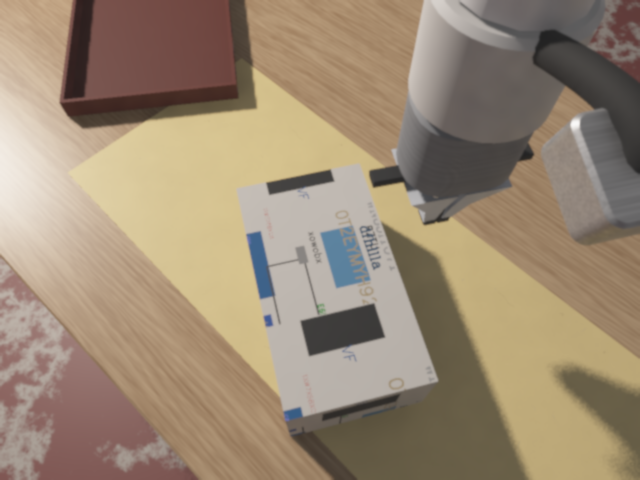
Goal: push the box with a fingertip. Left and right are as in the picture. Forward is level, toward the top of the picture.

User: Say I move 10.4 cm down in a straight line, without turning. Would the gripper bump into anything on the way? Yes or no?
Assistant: Yes
